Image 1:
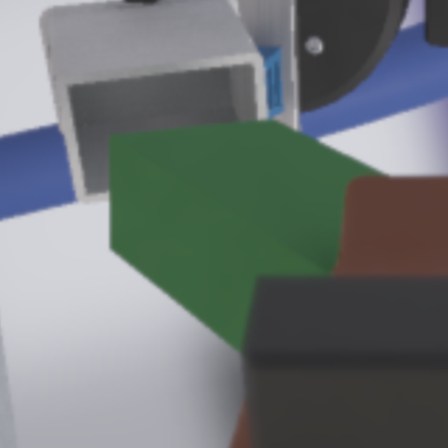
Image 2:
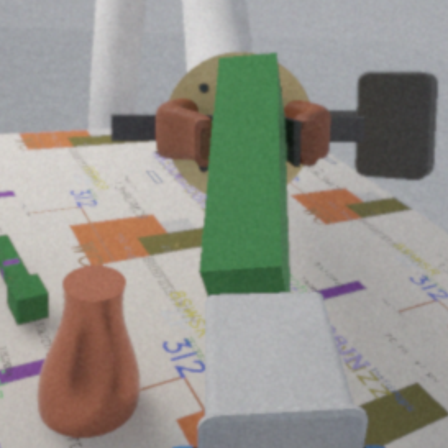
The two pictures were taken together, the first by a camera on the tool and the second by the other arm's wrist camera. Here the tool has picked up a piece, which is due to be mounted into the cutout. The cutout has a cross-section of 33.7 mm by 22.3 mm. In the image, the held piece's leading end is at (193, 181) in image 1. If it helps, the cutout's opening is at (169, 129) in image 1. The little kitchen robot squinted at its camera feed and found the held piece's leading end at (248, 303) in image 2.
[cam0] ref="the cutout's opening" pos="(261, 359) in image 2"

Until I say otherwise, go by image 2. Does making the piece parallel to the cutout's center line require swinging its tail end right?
no
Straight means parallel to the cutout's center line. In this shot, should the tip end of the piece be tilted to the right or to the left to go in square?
It should be tilted to the right.
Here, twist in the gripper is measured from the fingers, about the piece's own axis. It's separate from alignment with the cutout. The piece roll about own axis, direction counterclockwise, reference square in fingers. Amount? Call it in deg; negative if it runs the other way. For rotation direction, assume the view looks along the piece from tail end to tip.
-11
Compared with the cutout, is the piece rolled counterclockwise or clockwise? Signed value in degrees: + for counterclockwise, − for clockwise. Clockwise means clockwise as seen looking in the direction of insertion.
-10
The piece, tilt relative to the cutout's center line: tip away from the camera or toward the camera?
away
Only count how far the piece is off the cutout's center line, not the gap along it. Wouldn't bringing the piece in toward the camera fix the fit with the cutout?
No
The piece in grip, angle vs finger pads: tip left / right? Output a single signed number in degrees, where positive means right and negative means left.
-4
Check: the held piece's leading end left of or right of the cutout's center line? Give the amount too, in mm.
1.5 mm left
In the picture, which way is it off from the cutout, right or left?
left
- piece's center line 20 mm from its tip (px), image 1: (254, 219)
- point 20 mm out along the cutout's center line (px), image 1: (185, 177)
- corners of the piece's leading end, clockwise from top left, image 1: (108, 135), (272, 118), (266, 222), (108, 249)
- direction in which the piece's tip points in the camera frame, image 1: [-0.62, -0.35, 0.70]
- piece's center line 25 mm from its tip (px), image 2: (250, 226)
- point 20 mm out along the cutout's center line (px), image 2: (254, 304)
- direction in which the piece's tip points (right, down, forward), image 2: [0.01, 0.72, -0.69]
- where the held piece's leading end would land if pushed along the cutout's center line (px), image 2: (254, 354)
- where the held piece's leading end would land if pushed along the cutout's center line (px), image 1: (177, 136)
